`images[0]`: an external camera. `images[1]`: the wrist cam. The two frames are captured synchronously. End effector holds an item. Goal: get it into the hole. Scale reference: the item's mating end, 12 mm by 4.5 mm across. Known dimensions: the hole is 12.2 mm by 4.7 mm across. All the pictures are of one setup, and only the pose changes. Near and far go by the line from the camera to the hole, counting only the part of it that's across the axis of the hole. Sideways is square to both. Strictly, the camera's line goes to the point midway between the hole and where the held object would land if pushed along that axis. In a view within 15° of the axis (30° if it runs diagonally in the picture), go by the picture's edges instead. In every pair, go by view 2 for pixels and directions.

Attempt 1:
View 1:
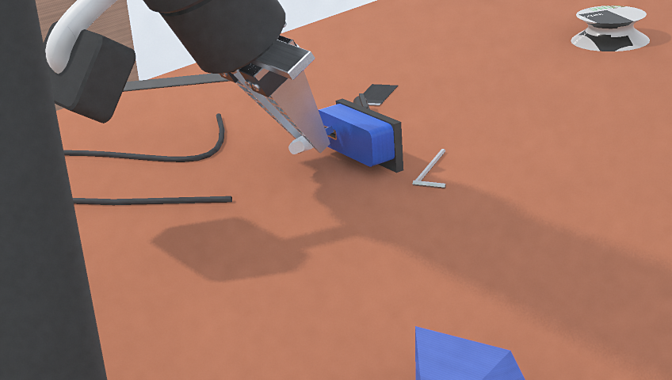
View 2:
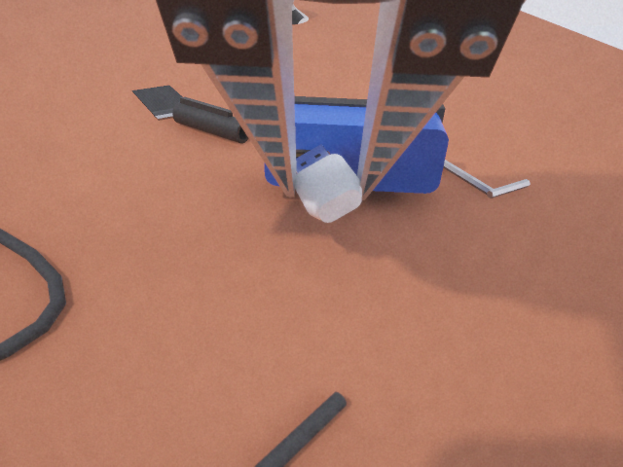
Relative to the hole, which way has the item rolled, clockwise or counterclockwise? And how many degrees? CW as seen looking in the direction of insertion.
counterclockwise, 26.6°

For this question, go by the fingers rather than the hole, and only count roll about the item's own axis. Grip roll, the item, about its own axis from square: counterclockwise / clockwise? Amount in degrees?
counterclockwise, 26.7°

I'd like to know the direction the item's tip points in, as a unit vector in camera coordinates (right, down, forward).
[-0.29, -0.55, 0.78]

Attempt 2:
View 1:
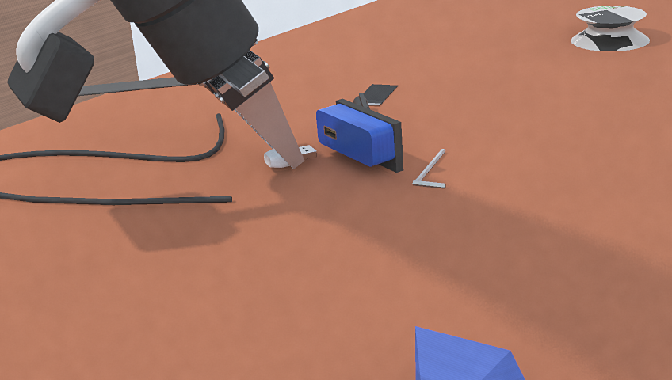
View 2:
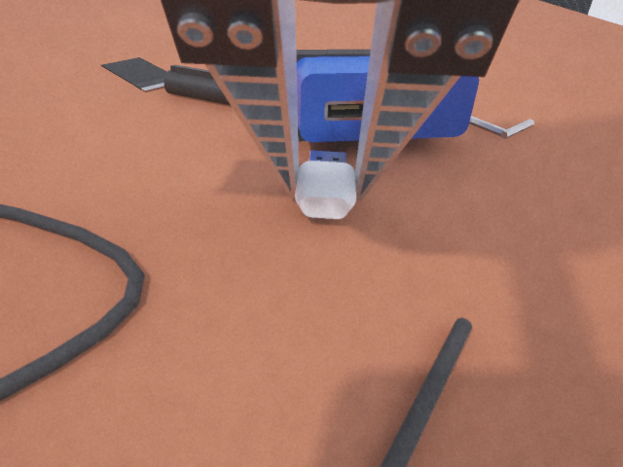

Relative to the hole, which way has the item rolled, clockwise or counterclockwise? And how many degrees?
clockwise, 0.8°

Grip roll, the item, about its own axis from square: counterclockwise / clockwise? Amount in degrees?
clockwise, 0.8°

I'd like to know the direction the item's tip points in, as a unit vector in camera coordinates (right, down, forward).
[0.04, -0.58, 0.82]

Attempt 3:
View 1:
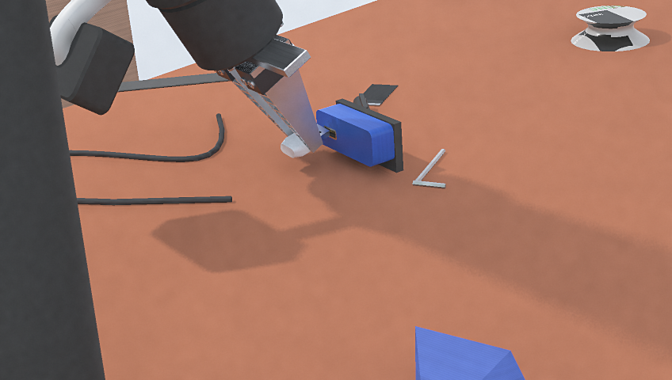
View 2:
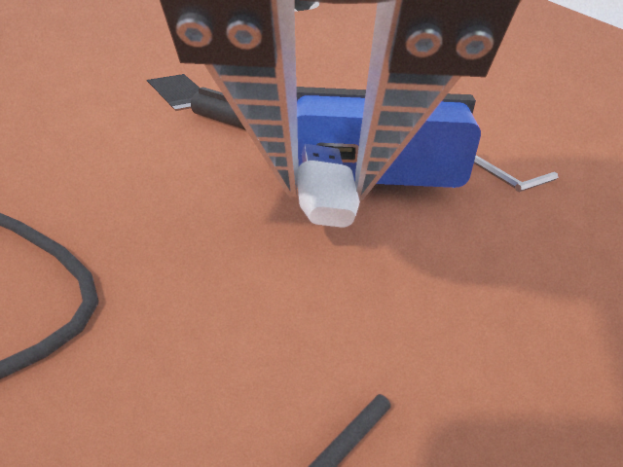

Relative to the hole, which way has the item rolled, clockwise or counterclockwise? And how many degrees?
clockwise, 12.2°

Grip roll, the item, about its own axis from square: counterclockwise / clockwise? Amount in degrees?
clockwise, 12.8°

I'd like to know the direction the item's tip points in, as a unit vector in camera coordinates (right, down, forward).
[-0.10, -0.71, 0.70]

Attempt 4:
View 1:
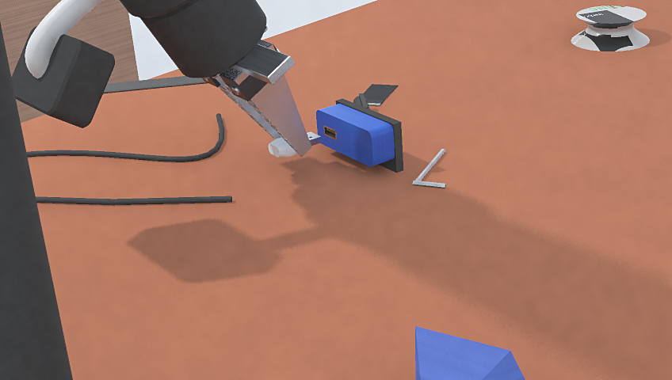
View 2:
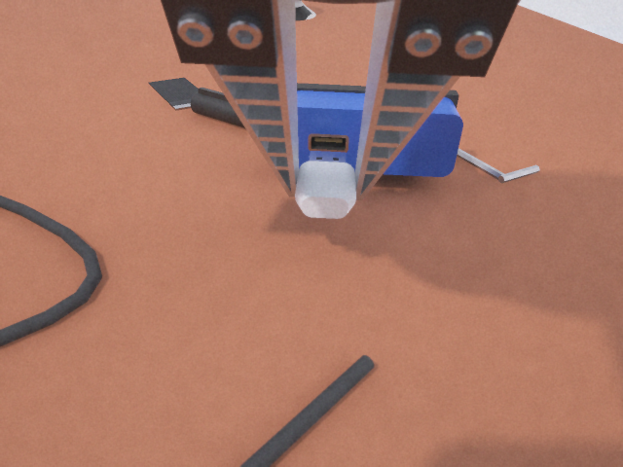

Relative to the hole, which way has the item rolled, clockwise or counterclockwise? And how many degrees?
0.0°

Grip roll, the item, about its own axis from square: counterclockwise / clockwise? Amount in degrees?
0.0°

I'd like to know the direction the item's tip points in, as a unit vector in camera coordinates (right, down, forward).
[0.04, -0.58, 0.82]

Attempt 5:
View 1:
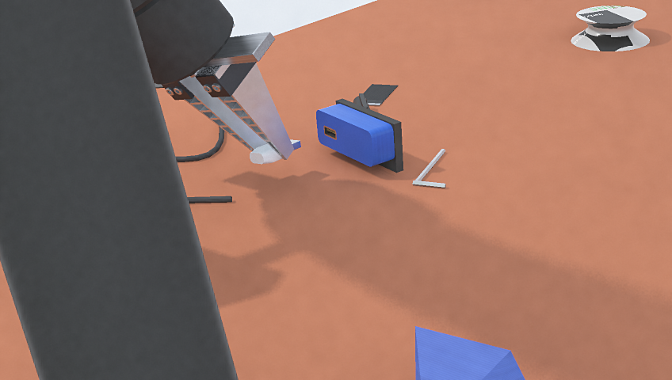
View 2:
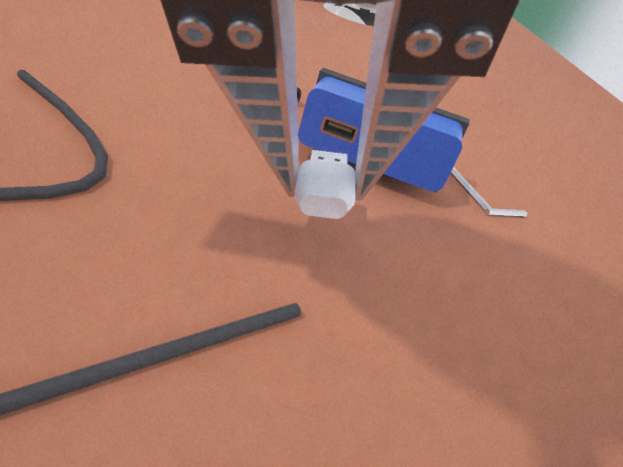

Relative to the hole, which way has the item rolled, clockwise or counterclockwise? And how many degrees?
counterclockwise, 9.2°

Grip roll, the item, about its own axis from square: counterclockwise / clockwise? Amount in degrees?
clockwise, 3.8°

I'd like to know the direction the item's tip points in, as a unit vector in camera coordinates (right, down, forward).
[0.07, -0.56, 0.82]
